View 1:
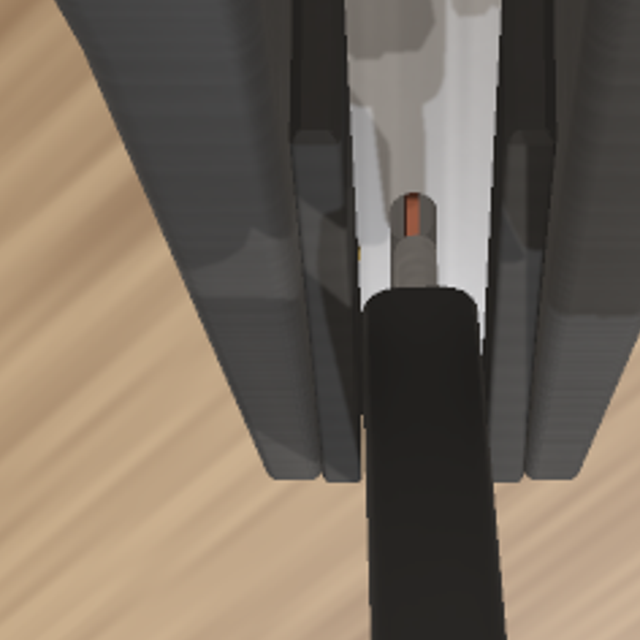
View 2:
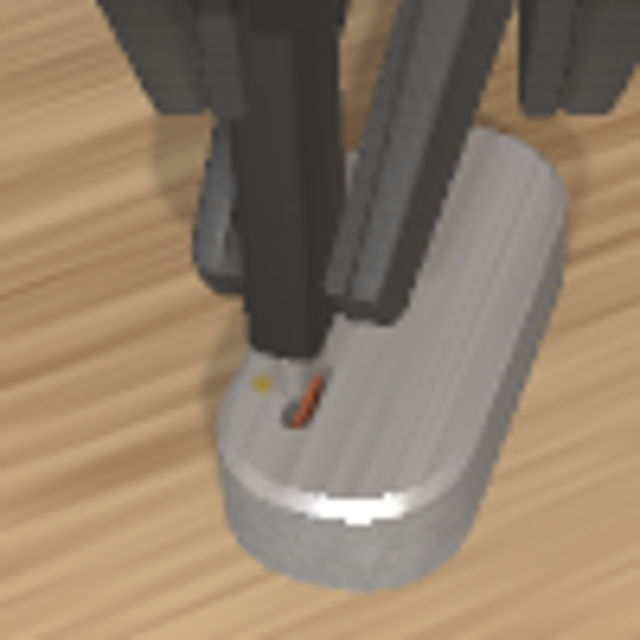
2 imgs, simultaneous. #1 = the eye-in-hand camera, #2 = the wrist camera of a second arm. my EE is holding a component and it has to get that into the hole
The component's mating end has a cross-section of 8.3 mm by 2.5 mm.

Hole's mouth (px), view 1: (413, 250)
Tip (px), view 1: (415, 287)
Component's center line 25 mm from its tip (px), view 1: (431, 568)
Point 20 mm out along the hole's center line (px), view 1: (425, 461)
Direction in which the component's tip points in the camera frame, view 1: [-0.04, -0.67, 0.74]
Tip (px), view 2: (303, 369)
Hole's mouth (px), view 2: (306, 394)
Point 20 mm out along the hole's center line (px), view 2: (295, 238)
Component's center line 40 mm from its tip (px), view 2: (279, 27)
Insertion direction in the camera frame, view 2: [0.03, 0.74, 0.67]
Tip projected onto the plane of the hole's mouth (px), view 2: (305, 396)
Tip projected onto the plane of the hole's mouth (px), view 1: (413, 252)
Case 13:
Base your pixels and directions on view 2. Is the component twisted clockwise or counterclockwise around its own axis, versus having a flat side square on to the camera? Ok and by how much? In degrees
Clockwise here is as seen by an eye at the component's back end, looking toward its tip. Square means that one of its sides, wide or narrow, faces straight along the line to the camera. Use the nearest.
Clockwise, 22 degrees
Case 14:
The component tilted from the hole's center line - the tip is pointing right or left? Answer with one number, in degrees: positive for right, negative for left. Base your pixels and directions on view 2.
0
